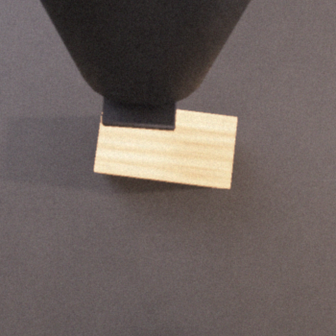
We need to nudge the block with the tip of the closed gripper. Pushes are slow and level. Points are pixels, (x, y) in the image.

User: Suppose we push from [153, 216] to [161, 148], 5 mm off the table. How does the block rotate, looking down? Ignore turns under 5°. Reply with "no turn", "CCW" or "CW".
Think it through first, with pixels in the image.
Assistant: In the image, it goes mostly up.
The center of mass is at [163, 148].
The push's line passes through the center of mass.
Pushing up, through the center of mass, slides it with almost no turn.
Answer: no turn
